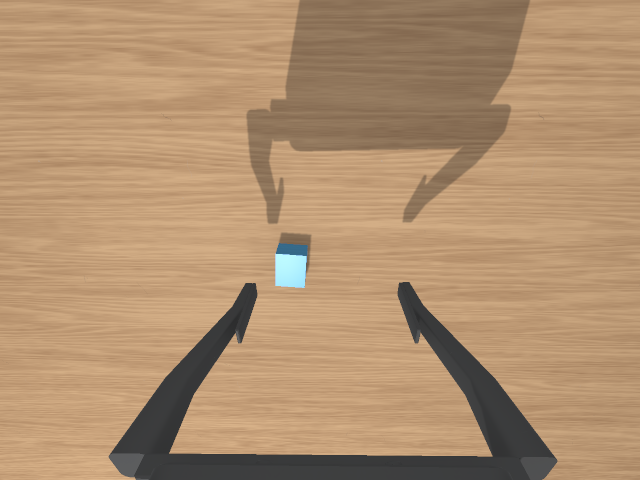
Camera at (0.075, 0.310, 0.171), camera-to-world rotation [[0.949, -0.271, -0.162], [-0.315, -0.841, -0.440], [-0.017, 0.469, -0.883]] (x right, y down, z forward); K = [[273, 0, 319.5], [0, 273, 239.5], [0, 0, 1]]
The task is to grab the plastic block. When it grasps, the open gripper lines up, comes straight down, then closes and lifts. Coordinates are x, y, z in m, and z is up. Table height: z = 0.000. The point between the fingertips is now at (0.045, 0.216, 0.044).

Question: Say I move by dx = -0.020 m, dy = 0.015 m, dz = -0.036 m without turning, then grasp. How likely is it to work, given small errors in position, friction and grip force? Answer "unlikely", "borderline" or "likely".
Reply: borderline
